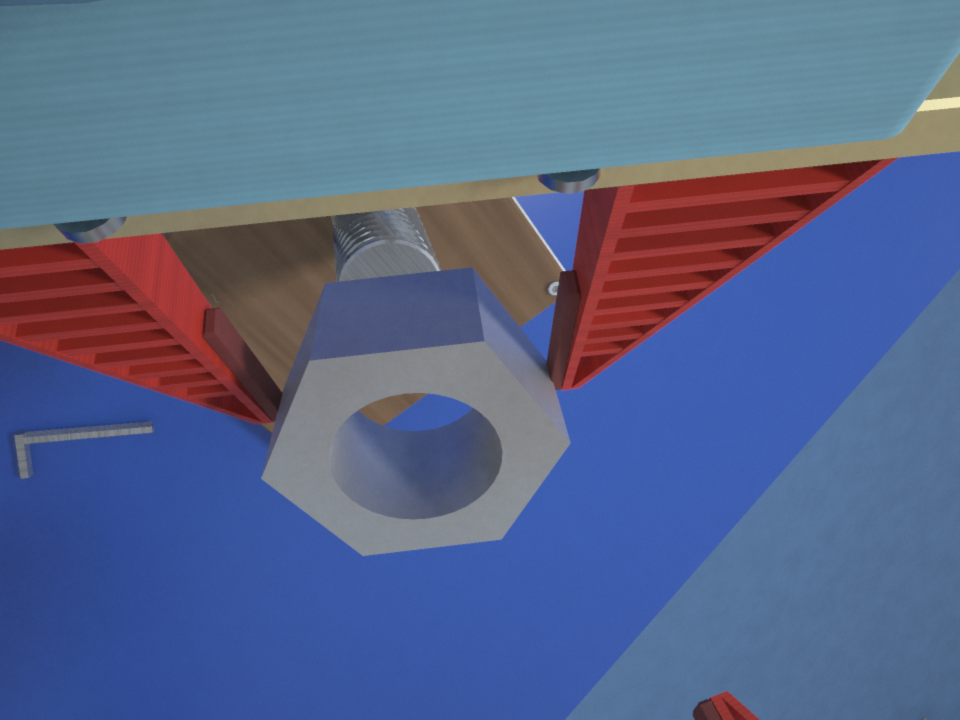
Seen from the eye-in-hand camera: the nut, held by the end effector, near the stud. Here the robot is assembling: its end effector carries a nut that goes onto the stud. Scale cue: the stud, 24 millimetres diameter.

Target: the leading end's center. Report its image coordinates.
(415, 375)
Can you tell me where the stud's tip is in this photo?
(391, 289)
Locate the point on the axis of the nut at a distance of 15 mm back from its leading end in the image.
(416, 435)
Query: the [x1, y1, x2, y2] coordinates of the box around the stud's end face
[341, 243, 440, 333]
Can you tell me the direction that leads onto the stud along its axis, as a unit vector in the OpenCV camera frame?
[-0.21, -0.51, 0.84]
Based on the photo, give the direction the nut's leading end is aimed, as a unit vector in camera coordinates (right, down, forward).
[-0.09, -0.58, 0.81]
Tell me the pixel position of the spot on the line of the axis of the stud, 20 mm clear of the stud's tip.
(401, 332)
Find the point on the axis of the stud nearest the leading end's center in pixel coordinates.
(415, 391)
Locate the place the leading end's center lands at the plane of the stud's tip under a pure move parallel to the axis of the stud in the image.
(391, 276)
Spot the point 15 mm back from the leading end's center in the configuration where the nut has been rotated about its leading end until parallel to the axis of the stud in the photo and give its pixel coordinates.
(428, 428)
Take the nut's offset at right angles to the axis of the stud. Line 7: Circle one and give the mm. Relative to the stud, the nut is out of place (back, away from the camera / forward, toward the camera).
Forward, toward the camera, 3.2 mm
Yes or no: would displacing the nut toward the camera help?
No
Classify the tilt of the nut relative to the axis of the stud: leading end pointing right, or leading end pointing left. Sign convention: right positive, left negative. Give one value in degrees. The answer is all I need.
+8
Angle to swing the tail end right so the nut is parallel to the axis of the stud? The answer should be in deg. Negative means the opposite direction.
+8
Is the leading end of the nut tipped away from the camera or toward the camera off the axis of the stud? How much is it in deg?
Toward, 3 degrees
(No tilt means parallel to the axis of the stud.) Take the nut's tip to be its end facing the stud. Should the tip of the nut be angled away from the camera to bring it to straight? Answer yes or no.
yes
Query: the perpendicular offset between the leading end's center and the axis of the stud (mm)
3.3 mm
